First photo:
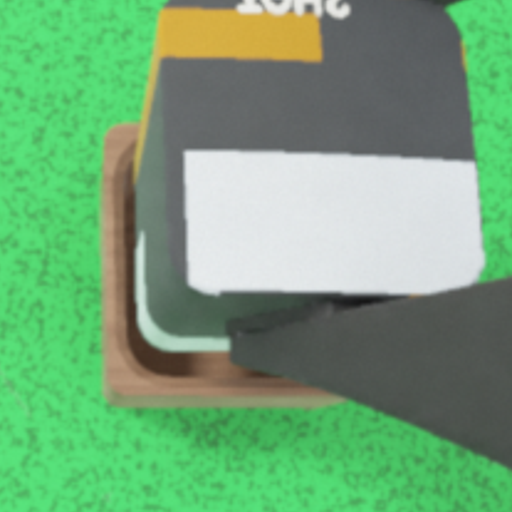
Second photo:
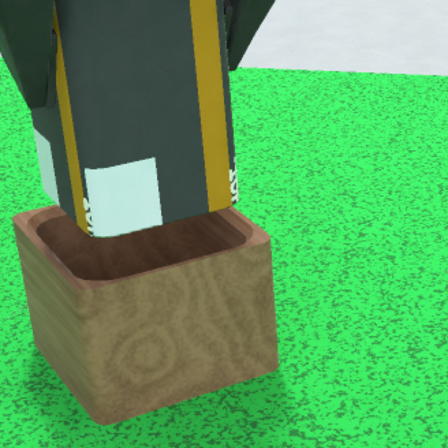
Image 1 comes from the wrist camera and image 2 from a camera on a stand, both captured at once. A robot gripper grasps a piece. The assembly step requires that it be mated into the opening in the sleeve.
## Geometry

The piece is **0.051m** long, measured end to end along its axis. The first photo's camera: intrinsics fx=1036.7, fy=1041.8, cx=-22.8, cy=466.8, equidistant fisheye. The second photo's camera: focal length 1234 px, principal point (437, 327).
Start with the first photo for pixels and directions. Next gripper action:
It's lined up and straight, so slide it straight in.
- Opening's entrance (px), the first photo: (244, 256)
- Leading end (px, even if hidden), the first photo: (248, 239)
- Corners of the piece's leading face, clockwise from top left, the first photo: (136, 133), (346, 138), (357, 349), (141, 347)
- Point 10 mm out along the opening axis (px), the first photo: (254, 243)
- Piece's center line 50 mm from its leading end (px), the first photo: (323, 136)
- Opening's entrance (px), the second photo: (139, 227)
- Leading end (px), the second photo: (140, 194)
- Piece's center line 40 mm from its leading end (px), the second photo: (118, 10)
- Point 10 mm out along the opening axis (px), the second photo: (134, 184)
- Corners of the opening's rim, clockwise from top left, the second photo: (25, 216), (184, 180), (257, 237), (87, 283)
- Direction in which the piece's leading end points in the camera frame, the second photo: [-0.01, 0.87, 0.50]
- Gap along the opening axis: 7 mm
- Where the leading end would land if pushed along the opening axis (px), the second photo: (144, 225)
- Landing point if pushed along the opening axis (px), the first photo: (241, 248)

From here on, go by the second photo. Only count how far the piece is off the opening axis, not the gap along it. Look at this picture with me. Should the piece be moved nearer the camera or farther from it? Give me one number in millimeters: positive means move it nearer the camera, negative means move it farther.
+1 mm

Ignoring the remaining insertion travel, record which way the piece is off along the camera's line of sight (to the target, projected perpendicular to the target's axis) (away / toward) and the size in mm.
Away, 1 mm
